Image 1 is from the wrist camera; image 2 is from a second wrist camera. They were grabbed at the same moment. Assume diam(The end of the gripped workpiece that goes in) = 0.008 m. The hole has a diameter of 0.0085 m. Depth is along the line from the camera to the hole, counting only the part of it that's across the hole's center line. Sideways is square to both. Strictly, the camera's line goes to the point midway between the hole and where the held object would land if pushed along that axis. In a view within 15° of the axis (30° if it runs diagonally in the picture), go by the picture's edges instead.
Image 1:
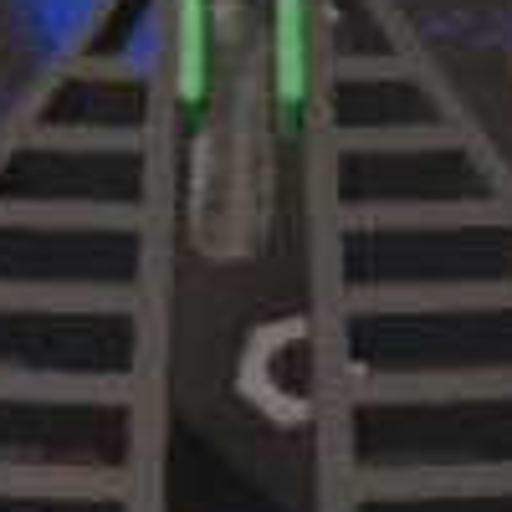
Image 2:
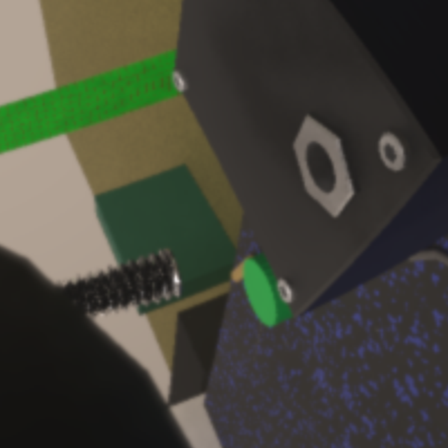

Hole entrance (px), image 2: [320, 167]
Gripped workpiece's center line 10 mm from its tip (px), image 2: [111, 290]
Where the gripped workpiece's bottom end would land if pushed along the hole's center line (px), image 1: [230, 344]
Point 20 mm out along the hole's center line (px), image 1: [308, 286]
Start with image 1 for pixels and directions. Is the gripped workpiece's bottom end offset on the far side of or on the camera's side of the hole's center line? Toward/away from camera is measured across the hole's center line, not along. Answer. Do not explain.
Far side
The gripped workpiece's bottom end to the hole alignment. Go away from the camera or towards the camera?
Towards
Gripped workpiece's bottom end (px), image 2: [174, 271]
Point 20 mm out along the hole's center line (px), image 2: [206, 215]
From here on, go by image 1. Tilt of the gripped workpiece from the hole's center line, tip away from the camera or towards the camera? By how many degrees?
Towards, 4 deg
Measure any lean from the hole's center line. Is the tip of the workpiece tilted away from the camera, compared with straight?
No
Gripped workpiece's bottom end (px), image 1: [229, 234]
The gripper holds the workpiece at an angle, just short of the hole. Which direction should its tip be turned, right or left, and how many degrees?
Right, 2 degrees
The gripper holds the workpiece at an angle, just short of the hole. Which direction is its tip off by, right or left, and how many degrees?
Left, 2 degrees
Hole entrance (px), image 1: [302, 368]
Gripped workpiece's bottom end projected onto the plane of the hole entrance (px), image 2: [316, 211]
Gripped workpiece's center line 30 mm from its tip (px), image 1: [237, 42]
